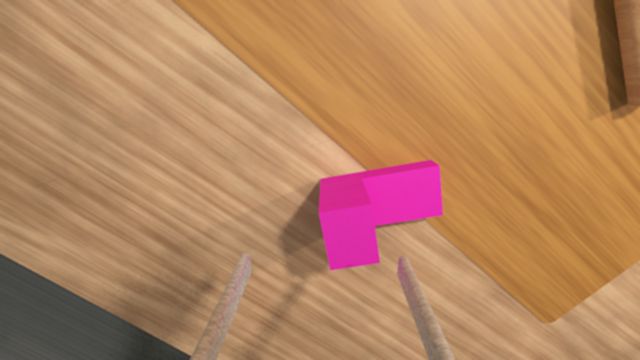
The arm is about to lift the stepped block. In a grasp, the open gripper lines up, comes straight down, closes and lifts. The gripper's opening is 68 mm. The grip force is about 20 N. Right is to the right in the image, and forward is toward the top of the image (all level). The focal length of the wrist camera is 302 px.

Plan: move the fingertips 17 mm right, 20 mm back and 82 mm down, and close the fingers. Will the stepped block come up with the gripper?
Yes

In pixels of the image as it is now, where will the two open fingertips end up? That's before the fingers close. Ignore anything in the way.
(301, 225) and (393, 226)

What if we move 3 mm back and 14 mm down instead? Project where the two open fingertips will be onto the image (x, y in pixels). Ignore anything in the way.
(257, 254) and (391, 256)

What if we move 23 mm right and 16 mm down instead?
(302, 246) and (435, 248)

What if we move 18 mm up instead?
(240, 287) and (407, 290)
